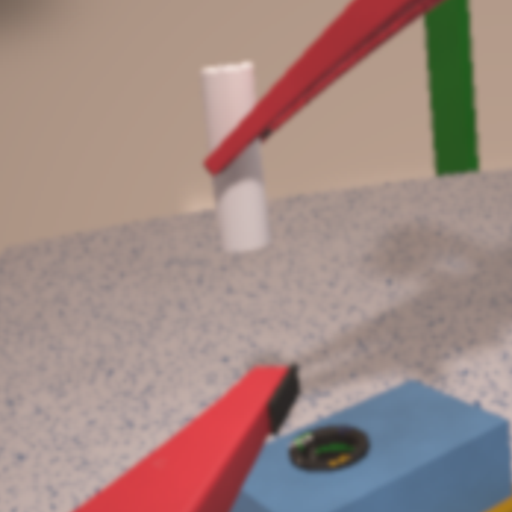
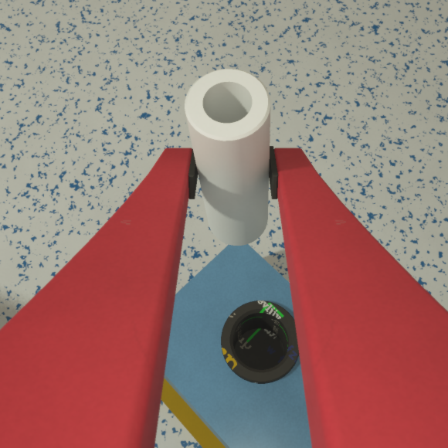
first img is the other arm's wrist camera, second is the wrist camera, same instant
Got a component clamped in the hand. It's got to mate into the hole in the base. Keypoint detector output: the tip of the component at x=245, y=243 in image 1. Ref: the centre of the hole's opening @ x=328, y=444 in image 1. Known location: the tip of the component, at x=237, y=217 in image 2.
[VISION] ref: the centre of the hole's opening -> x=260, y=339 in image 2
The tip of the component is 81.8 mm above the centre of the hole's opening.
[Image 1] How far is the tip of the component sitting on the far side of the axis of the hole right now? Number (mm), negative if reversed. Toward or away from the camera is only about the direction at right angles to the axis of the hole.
-3

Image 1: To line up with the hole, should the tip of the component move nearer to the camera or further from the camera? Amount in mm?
Further, 3 mm

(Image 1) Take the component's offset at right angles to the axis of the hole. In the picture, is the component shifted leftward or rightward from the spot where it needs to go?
It's shifted leftward.

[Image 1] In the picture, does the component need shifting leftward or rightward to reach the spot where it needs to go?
It needs shifting rightward.

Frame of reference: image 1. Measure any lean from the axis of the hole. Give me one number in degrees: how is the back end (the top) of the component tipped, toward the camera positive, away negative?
+2°

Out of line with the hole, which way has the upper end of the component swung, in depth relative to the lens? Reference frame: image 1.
Toward the lens

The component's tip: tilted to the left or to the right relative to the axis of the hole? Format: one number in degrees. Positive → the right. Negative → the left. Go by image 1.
-1

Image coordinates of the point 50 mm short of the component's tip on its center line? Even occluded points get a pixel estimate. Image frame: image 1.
x=228, y=95

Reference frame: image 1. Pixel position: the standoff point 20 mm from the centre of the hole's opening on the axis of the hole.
x=320, y=396

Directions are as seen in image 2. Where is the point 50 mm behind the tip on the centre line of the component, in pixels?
x=229, y=126

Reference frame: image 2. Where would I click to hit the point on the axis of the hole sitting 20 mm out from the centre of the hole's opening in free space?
x=262, y=327

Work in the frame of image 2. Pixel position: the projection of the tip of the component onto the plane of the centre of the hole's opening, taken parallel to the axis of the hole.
x=239, y=300

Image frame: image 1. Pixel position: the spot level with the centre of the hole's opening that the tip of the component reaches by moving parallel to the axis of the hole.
x=283, y=456

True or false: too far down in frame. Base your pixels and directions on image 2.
False
